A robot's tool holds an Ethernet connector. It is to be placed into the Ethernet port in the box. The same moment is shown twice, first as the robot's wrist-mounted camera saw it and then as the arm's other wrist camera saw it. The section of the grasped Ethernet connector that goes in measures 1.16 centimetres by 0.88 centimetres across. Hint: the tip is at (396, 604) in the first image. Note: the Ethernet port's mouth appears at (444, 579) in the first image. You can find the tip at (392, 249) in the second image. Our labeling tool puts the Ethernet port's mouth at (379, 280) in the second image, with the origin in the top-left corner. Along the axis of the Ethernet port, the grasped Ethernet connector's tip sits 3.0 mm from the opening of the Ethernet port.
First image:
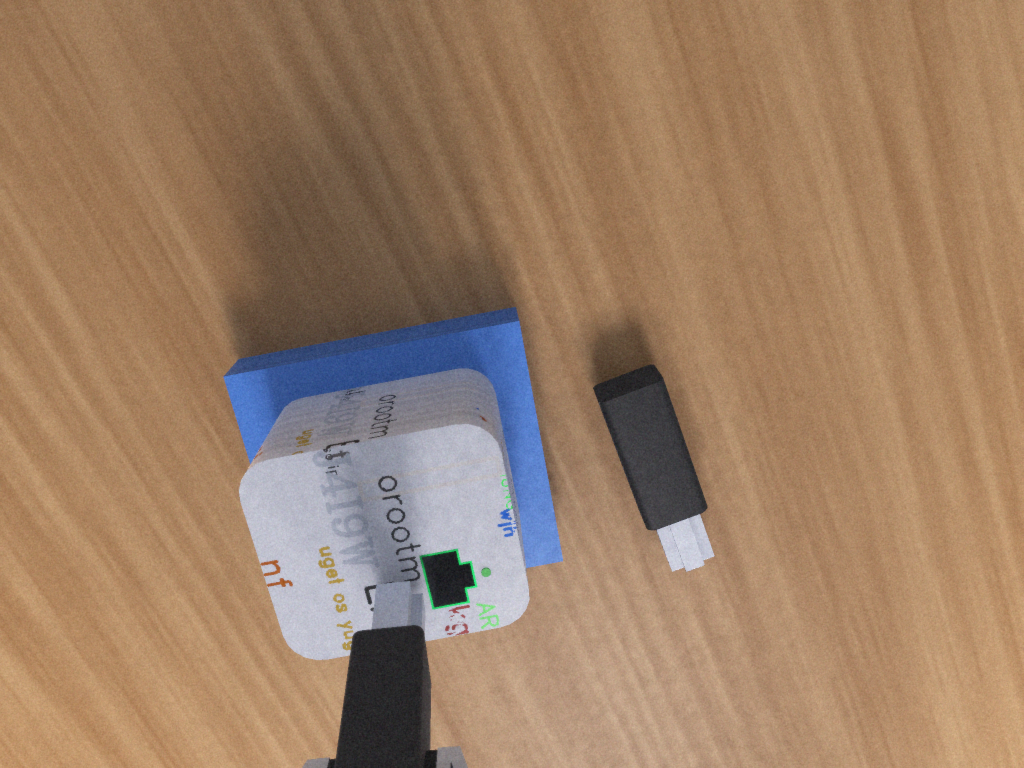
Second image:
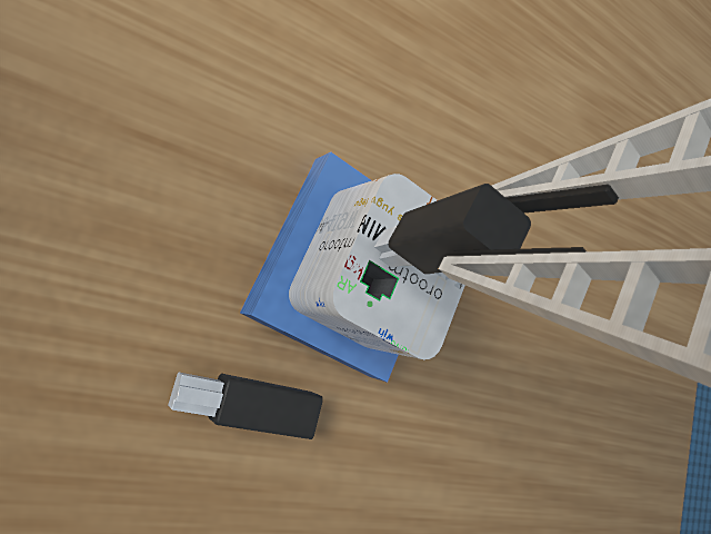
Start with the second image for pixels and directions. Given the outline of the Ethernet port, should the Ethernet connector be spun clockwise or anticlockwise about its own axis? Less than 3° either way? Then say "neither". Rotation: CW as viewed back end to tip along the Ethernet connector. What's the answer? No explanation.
anticlockwise
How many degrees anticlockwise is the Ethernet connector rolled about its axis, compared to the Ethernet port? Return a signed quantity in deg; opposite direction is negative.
-6
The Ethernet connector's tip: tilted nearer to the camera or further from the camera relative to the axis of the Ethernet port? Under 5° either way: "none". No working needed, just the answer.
further
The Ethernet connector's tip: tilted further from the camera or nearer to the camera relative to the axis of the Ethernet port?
further
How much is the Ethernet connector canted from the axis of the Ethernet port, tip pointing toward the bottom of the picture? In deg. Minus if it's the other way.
3
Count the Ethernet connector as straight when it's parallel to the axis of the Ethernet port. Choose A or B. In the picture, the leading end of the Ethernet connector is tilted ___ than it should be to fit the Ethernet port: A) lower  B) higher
A
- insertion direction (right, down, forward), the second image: [-0.50, 0.03, 0.87]
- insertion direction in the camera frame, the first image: [-0.05, -0.32, 0.95]
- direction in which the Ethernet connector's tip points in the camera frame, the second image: [-0.40, 0.08, 0.91]
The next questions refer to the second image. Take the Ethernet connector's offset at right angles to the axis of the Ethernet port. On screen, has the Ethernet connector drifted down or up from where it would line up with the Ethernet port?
Up
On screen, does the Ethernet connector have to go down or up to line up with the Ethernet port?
Down
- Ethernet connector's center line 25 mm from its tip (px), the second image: (434, 238)
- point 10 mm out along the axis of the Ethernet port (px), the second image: (397, 279)
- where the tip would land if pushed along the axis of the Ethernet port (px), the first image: (397, 596)
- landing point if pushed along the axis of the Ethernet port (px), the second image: (387, 249)
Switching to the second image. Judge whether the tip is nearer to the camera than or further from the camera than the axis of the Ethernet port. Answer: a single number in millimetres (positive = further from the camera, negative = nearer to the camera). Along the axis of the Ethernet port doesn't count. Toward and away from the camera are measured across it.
3.5
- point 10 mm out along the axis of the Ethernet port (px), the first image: (443, 607)
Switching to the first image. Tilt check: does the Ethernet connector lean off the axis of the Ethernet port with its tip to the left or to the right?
left
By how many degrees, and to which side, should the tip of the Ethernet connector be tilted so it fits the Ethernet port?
2° to the right
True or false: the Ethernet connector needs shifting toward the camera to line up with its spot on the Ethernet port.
True
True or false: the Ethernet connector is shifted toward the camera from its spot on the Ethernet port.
False
